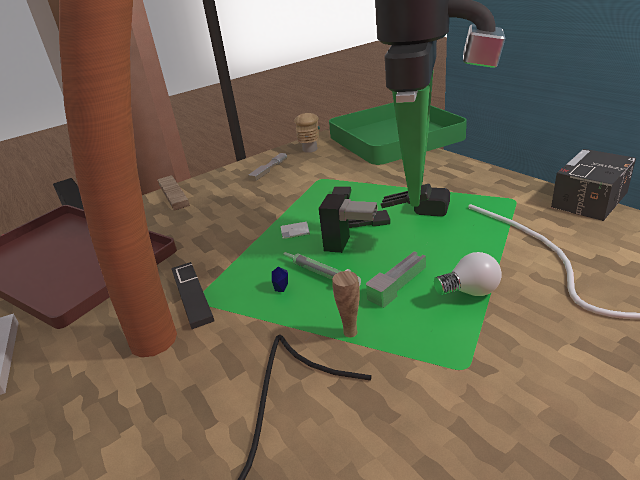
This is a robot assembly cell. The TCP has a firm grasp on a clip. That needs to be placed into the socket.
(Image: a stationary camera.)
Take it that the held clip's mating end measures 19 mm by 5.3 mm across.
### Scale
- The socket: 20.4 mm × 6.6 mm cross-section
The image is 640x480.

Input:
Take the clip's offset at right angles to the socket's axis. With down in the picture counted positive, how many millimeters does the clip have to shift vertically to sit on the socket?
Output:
9.5 mm
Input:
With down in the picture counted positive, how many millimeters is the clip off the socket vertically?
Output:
-9.5 mm
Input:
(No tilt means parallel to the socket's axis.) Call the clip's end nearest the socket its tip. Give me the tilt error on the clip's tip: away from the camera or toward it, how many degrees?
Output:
Away from the camera, 10°
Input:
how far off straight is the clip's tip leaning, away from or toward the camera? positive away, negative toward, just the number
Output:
+10°
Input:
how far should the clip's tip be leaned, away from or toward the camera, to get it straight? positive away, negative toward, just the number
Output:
-10°
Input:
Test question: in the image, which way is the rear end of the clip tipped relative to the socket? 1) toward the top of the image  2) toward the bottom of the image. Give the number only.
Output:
1
